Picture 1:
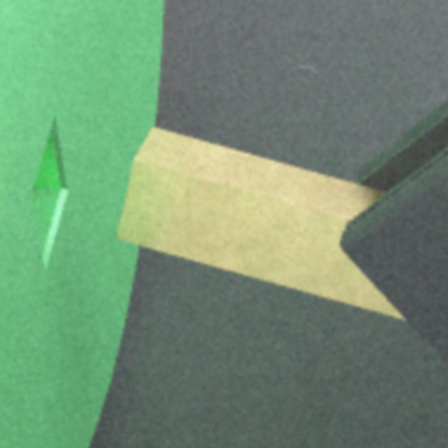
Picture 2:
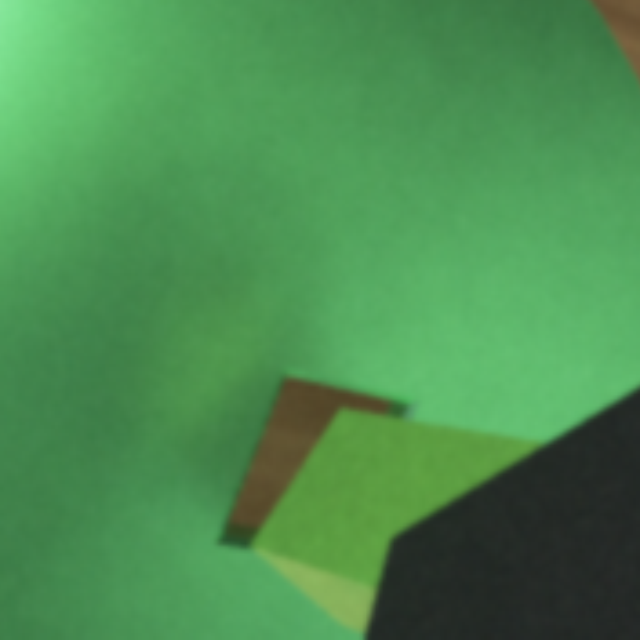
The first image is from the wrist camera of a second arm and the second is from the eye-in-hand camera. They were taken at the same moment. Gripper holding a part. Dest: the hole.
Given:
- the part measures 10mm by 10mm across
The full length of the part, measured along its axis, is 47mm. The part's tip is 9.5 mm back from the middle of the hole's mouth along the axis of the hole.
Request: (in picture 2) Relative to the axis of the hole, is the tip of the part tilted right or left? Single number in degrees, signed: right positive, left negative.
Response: -9
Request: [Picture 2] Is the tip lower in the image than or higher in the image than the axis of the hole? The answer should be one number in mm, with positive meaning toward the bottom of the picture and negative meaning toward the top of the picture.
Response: 0
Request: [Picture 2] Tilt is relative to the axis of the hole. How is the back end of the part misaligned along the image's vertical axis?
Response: Tilted up
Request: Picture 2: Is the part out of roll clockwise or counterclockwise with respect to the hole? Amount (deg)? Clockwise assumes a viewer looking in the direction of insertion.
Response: clockwise, 23°
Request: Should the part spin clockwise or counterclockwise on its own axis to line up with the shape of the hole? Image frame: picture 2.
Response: counterclockwise
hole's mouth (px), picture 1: (50, 191)
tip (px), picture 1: (134, 182)
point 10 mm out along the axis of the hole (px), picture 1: (136, 198)
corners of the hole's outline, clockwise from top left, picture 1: (54, 120), (66, 190), (45, 262), (33, 193)
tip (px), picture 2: (342, 514)
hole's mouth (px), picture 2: (323, 467)
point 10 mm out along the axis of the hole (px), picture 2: (369, 509)
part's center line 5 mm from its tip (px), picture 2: (377, 524)
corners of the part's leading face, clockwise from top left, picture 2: (340, 408), (425, 486), (343, 625), (249, 546)
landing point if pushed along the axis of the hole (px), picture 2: (299, 474)
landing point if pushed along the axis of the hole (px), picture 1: (52, 176)
